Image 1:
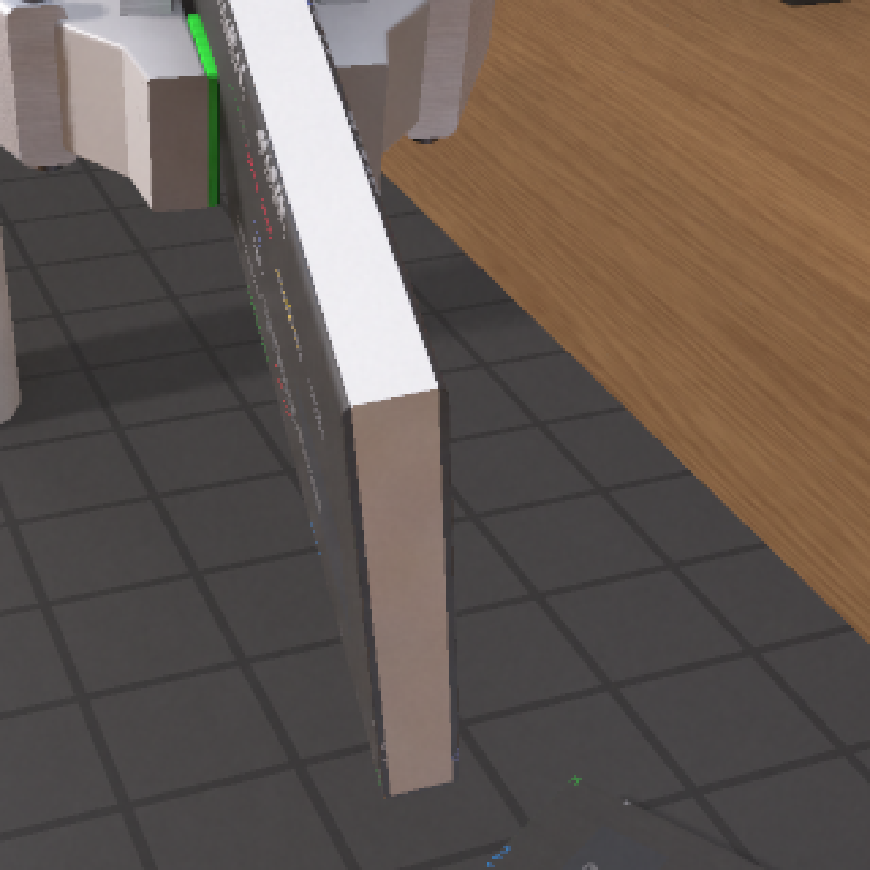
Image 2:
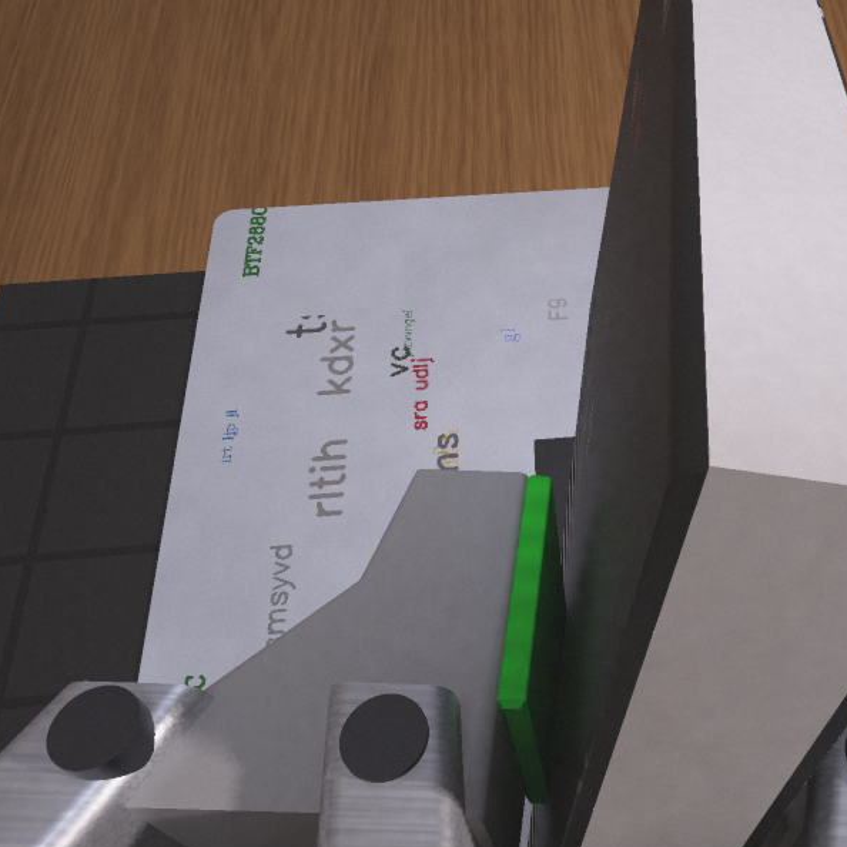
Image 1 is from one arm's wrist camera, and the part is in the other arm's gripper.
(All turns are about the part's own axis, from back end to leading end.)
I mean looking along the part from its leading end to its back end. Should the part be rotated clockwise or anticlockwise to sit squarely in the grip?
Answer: Clockwise
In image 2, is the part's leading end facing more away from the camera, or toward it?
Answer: Away
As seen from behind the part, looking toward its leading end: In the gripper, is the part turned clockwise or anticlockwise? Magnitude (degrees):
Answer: 9° clockwise
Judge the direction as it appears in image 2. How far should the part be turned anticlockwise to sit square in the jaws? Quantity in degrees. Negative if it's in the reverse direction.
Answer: 9
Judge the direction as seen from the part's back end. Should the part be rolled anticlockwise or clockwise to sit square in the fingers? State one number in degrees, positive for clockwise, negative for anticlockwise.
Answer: -9
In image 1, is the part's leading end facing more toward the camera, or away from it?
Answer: Toward
